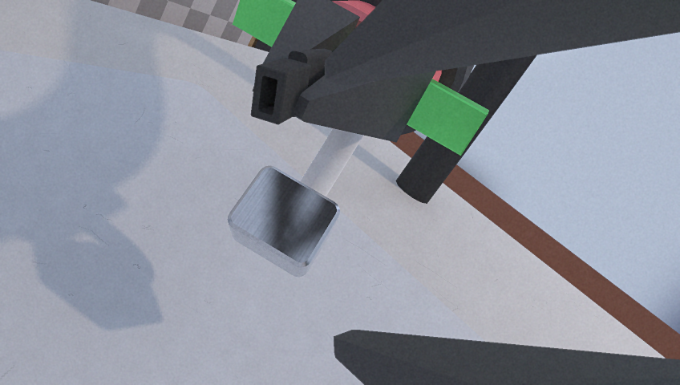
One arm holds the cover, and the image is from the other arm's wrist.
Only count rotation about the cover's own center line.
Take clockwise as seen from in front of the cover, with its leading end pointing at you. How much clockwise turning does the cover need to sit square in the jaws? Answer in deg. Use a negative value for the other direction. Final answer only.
14
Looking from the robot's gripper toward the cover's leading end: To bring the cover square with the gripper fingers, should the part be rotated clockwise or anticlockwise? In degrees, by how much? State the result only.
anticlockwise, 14°
